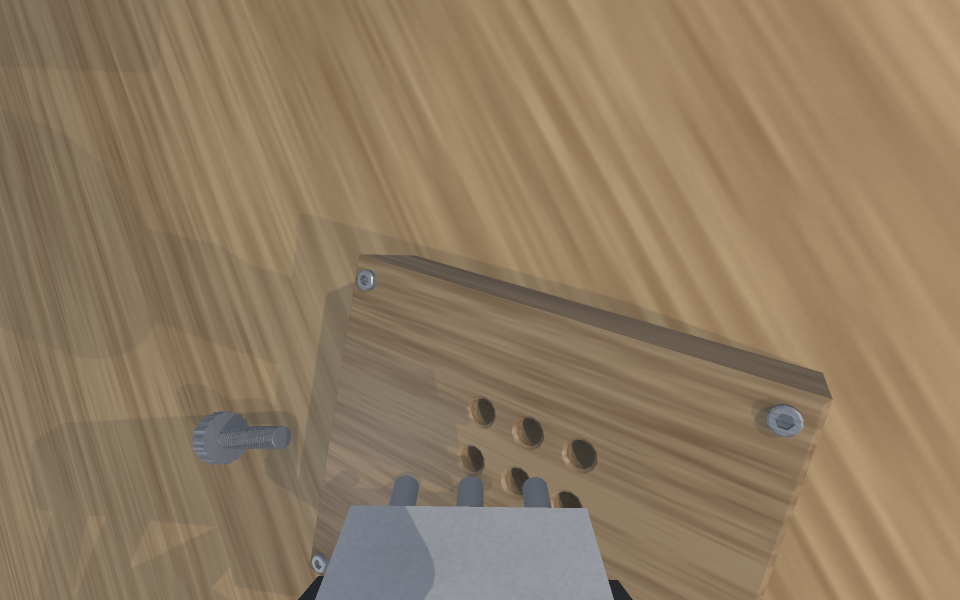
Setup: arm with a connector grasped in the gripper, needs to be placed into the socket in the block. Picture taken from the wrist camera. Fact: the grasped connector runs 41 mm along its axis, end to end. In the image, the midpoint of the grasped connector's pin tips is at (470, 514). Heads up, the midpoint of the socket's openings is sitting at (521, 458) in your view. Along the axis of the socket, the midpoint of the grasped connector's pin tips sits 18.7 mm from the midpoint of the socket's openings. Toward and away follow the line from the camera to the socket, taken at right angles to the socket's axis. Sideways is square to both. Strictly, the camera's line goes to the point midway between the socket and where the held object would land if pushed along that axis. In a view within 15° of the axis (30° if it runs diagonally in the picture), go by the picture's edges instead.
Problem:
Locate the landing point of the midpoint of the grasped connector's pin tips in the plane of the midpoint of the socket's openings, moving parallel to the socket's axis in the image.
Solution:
(514, 479)

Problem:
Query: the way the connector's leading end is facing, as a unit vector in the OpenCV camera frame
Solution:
[0.01, -0.26, 0.96]

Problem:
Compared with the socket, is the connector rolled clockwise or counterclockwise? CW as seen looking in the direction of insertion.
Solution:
Counterclockwise

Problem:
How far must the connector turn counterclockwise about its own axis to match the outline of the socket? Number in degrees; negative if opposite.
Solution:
-9.7

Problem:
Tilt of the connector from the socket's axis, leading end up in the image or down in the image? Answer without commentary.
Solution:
Up

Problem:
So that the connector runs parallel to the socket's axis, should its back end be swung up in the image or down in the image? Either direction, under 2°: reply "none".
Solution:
Up

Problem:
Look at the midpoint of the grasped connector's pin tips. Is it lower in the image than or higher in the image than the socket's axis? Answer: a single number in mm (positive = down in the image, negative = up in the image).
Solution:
2.5

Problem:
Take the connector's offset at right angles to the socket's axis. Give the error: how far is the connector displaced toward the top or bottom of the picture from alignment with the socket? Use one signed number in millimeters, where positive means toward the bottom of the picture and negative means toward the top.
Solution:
+2.5 mm

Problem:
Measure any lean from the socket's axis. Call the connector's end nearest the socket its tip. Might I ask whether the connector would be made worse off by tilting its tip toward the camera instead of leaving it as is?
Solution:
No

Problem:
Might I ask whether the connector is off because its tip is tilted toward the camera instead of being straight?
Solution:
No

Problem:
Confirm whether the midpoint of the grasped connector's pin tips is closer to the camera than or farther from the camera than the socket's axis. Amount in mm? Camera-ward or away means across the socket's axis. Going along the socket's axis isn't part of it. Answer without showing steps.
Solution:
Farther, 4.8 mm

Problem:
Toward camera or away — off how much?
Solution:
4.8 mm away from the camera.
